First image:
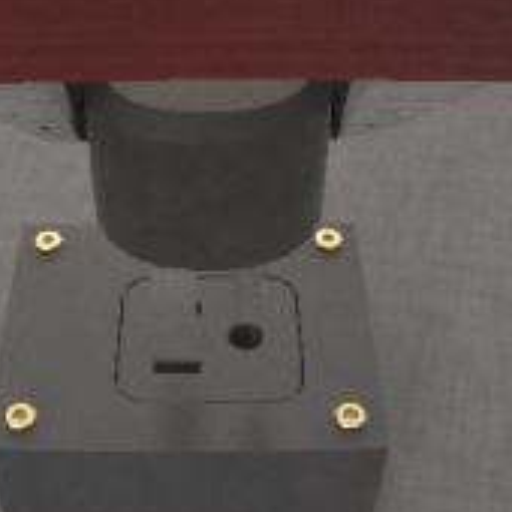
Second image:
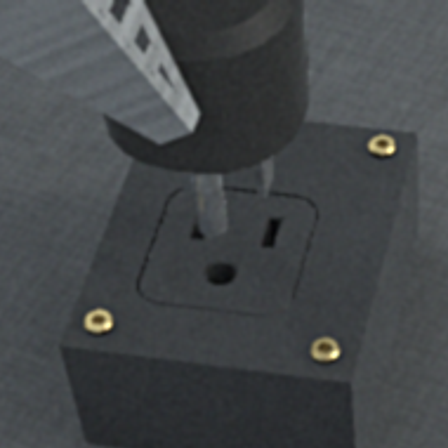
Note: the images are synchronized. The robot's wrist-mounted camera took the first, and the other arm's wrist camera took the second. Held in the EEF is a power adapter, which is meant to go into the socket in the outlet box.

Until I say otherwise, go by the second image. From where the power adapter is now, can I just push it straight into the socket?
Yes. It's lined up and straight, so guide it straight in.
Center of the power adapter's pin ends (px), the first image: (209, 293)
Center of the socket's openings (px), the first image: (209, 336)
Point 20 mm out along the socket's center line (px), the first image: (209, 247)
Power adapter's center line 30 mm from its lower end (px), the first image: (208, 139)
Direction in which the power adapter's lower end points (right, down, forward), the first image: [0.02, 0.73, 0.69]
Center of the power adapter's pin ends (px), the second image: (222, 204)
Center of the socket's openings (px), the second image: (228, 248)
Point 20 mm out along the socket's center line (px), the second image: (215, 158)
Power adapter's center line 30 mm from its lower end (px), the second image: (201, 55)
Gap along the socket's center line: 10 mm
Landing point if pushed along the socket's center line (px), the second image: (228, 248)
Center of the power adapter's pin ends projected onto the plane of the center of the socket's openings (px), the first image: (209, 336)
